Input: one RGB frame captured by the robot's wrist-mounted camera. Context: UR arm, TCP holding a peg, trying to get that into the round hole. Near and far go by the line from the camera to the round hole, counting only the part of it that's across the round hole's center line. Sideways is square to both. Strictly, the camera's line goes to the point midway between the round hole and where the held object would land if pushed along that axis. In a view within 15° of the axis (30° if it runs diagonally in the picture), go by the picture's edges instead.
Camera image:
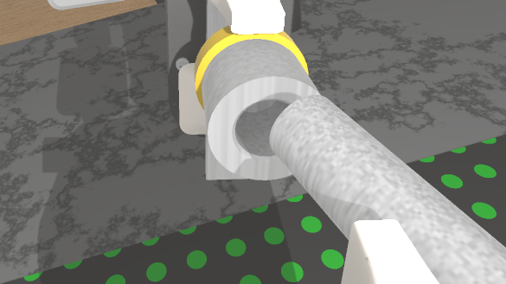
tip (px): [302, 126]
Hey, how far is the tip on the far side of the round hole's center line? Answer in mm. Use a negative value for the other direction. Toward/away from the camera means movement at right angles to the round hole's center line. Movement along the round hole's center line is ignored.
-7.0
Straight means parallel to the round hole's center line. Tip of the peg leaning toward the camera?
Yes
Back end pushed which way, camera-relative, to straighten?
Toward the camera.
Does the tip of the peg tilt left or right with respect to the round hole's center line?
left
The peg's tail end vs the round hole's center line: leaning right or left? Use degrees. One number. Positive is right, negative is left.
16.9
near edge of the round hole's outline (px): [257, 104]
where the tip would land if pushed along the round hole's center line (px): [285, 93]
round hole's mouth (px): [269, 131]
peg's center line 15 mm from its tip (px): [366, 190]
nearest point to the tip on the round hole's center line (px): [282, 168]
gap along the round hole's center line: 11.4 mm
